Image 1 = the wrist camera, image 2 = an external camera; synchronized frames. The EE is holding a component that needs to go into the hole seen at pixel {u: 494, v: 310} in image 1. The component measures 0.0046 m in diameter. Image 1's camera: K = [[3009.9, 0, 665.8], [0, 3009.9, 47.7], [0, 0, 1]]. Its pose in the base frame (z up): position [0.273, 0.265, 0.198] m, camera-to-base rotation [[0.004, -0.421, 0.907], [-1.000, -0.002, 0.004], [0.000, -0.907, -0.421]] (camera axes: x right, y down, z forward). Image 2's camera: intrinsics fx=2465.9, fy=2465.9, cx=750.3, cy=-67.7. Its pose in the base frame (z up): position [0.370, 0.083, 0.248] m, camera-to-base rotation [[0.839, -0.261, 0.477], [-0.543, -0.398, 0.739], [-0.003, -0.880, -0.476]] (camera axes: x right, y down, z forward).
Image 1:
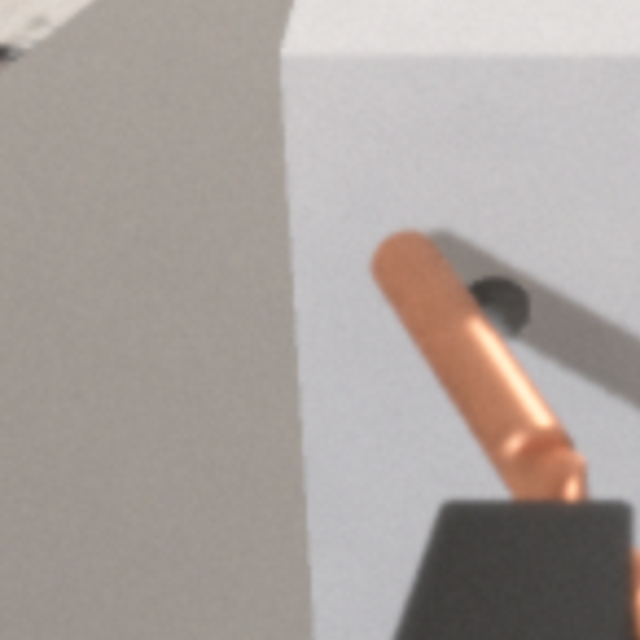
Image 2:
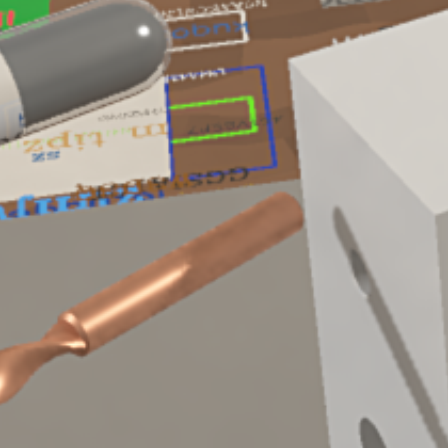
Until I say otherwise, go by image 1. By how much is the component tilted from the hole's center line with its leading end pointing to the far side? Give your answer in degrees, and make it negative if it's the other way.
6
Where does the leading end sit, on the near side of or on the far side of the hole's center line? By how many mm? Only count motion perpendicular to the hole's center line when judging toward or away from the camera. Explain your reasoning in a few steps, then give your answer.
Image 1: leading end at (403, 259), hole at (494, 310)
Image 2: leading end at (290, 210), hole at (358, 273)
Let g be the gap along the axis, d the offset away from image 1's camera, and s the offset to the right in image 1
s ≈ -6.4 mm
In image 1 it looks -2.7 mm out along the axis: 0.5 g + 0.87 d + 0.03 s = -2.7
In image 2 it looks 4.4 mm out along the axis: 0.95 g + 0.22 d - 0.21 s = 4.4
Solving: g = 4.5 mm, d = -5.5 mm
Answer: Near side, 5.5 mm
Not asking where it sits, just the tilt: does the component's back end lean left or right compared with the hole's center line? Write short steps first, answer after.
Leading end at (403, 259)
30 mm back along its center line: (549, 477)
If it were straight, that would be at (360, 522)
The difference has a component of 181.5 px right
At about 17.99 px/mm, that's 181.5 / 17.99 = 10.1 mm
Its back end leans asin(10.1 / 30) = 20° that way, so its leading end points left
Answer: Right
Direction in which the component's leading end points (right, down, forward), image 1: [-0.35, -0.34, 0.87]
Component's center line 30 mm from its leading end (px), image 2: (55, 345)
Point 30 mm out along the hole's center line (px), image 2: (74, 375)
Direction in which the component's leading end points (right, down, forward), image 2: [0.59, -0.34, 0.73]
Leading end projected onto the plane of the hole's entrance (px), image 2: (330, 196)
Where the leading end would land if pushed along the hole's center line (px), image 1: (408, 227)
